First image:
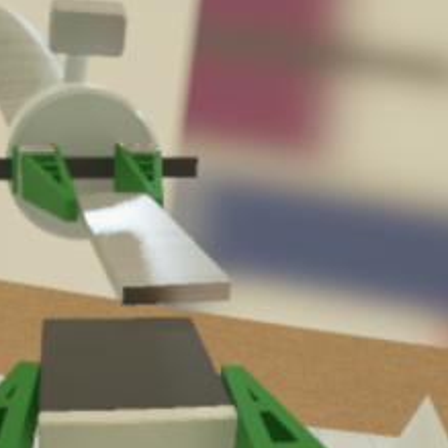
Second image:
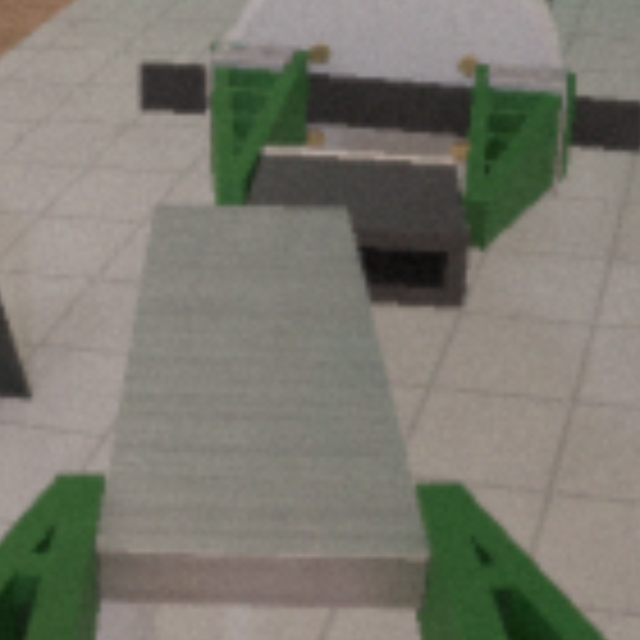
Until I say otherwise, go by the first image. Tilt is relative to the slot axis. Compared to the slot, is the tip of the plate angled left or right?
Right.
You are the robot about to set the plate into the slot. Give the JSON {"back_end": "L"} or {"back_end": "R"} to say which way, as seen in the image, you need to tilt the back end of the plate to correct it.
{"back_end": "R"}
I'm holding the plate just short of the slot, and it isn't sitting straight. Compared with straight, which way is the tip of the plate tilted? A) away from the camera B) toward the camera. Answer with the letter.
A
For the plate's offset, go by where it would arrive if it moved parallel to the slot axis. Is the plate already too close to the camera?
Yes
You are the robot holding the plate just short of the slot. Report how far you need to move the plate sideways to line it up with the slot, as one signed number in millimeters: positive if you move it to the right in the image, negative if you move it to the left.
-18 mm
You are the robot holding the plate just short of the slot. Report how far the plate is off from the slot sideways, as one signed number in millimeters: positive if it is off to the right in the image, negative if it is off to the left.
+18 mm
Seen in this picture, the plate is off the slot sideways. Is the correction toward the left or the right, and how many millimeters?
Toward the left, 18 mm
